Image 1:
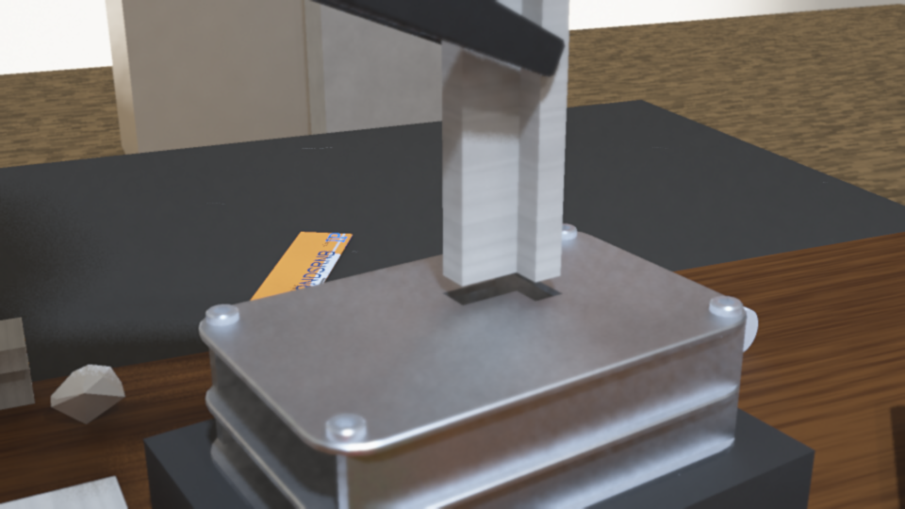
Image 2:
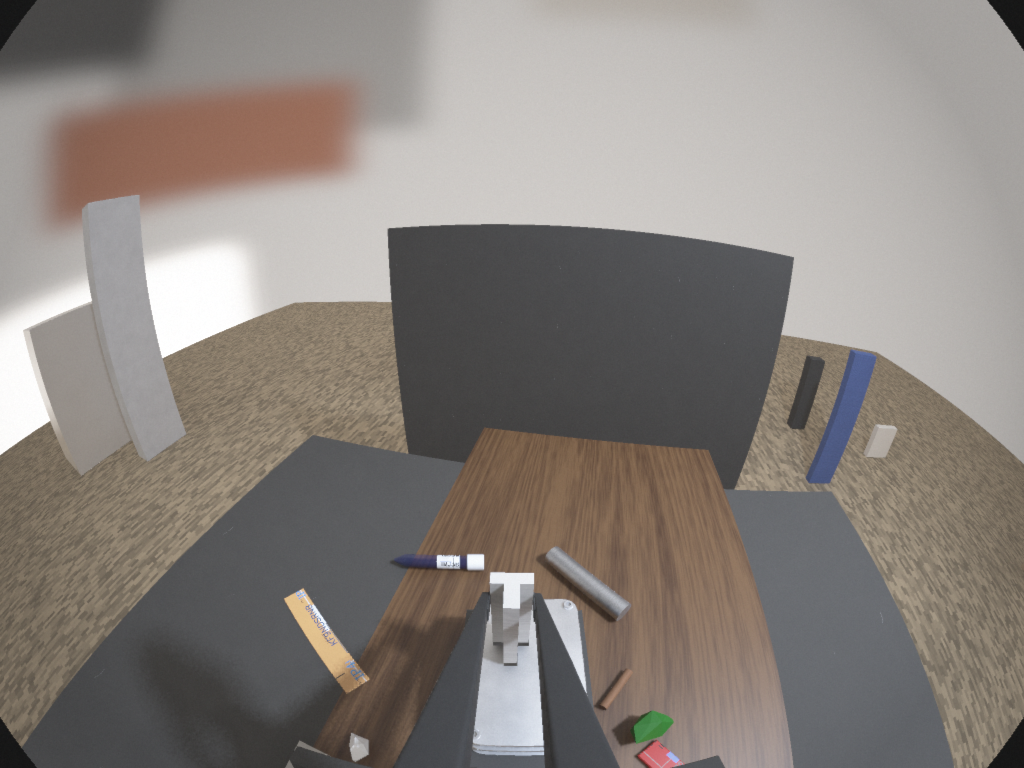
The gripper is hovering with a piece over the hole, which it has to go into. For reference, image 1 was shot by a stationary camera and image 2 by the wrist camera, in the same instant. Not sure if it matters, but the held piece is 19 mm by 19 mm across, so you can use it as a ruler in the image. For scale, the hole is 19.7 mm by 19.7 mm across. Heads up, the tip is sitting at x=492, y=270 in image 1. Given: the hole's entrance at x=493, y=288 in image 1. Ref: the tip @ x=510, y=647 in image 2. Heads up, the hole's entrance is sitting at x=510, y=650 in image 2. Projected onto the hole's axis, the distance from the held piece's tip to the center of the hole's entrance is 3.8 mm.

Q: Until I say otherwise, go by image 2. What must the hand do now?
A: It's lined up and straight, so slide it straight in.
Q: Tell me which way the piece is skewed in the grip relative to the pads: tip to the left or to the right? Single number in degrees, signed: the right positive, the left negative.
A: 0
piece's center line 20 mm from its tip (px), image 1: x=493, y=173
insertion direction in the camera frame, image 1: [0.00, 0.93, 0.36]
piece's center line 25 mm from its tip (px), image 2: x=510, y=626
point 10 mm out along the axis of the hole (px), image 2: x=511, y=642
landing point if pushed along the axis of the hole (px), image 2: x=510, y=650
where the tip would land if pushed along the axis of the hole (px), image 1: x=492, y=287
